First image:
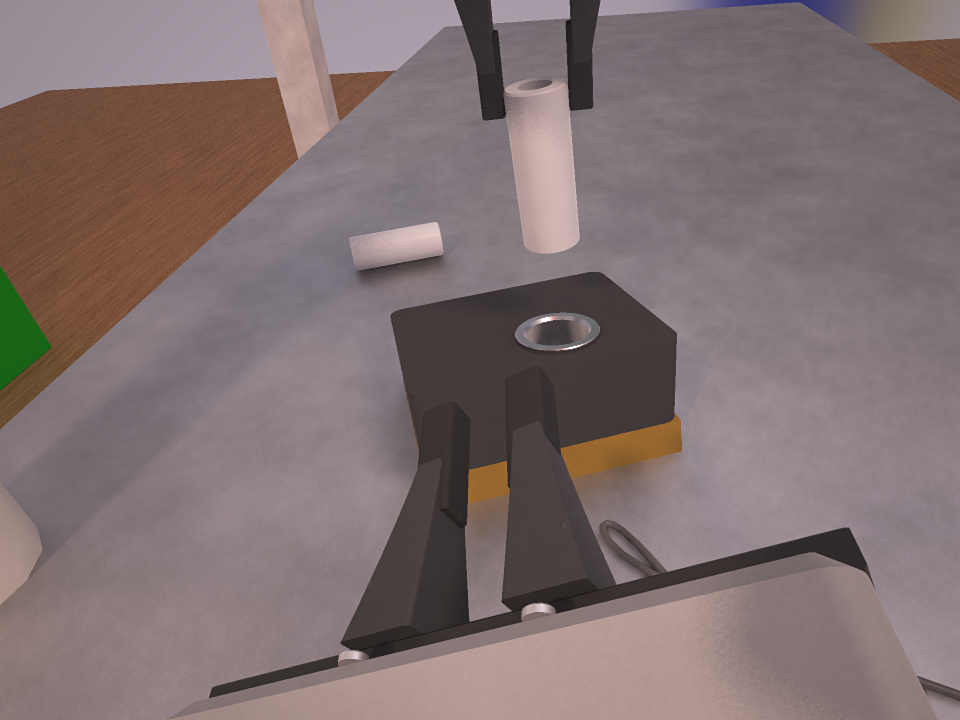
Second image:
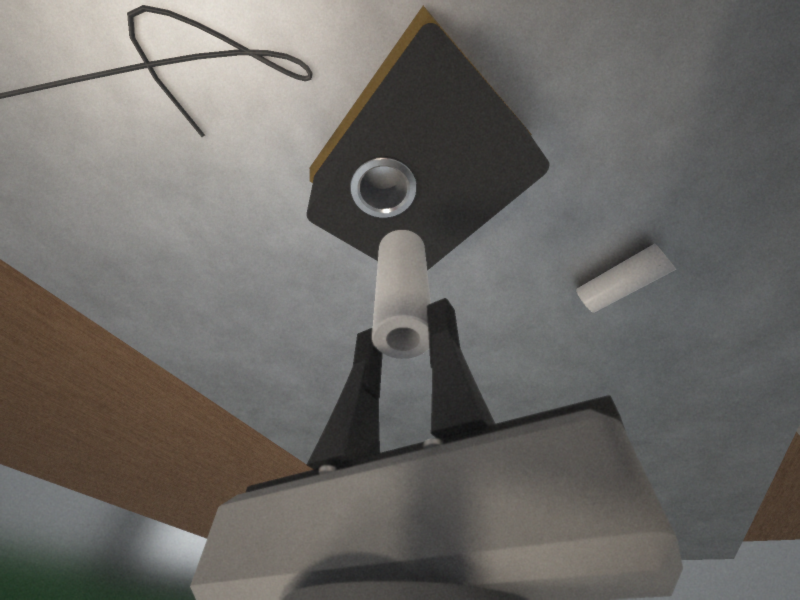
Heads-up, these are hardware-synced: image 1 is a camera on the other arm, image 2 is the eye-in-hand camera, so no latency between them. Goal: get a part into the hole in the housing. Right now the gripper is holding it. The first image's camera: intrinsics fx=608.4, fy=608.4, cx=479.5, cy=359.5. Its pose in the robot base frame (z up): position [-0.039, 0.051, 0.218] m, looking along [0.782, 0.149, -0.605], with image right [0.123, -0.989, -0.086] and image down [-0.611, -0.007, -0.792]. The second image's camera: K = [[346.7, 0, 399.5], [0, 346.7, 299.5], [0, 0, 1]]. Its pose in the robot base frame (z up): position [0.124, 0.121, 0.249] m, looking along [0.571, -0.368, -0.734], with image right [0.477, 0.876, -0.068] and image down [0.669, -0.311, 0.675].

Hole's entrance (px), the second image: [383, 190]
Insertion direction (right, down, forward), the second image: [-0.06, -0.75, 0.66]
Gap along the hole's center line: 37.4 mm

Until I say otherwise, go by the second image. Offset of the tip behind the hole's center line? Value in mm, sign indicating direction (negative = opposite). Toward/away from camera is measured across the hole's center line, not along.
14.7

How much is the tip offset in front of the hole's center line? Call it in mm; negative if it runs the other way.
-14.7

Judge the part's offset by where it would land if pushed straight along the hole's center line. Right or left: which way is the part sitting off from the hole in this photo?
right

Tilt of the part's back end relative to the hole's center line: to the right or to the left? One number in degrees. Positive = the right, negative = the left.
-3

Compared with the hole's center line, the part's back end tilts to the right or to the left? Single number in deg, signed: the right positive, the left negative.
-3
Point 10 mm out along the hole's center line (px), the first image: [555, 310]
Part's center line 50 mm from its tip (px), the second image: [402, 311]
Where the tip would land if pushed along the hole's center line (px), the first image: [556, 314]

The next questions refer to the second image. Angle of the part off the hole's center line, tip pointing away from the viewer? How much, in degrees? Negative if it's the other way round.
9

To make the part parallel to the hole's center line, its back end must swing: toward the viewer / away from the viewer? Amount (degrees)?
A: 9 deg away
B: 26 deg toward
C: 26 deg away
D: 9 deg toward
A
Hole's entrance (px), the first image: [557, 329]
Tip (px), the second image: [401, 250]
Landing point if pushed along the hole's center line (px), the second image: [398, 210]
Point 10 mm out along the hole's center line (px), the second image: [384, 199]
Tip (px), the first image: [551, 240]

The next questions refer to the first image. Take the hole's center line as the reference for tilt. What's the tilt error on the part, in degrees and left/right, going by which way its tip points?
2° right

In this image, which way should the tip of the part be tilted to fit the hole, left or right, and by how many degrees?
Left, 2 degrees
